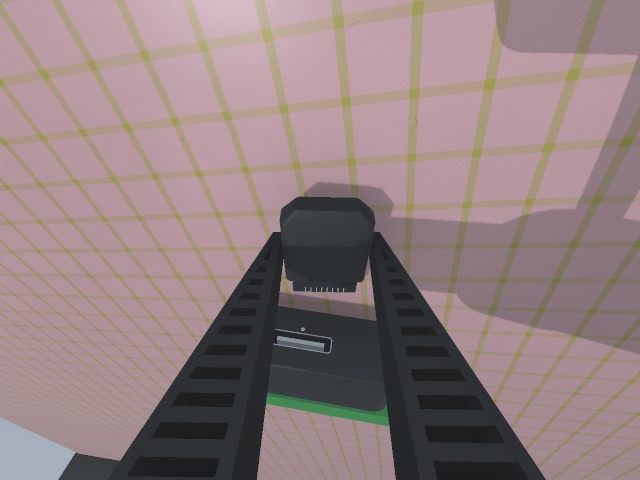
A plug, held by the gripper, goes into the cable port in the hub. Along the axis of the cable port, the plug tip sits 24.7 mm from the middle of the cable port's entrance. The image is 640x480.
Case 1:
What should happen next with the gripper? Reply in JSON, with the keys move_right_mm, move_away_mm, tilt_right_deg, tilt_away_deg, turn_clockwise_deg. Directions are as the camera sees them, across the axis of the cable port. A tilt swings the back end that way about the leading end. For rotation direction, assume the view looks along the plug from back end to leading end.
{"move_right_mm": -11.0, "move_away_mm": -16.0, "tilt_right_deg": 1, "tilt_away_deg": 4, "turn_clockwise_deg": 8}
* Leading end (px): [324, 286]
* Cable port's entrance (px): [300, 340]
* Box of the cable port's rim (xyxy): [268, 329, 331, 352]
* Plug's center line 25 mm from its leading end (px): [325, 252]
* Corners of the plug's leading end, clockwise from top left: [294, 279], [354, 280], [355, 293], [292, 291]
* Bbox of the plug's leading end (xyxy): [292, 279, 355, 293]
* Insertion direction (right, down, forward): [-0.04, 0.75, 0.66]
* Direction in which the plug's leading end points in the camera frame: [-0.01, 0.70, 0.72]
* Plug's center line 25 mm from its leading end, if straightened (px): [327, 249]
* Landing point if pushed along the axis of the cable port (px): [322, 314]
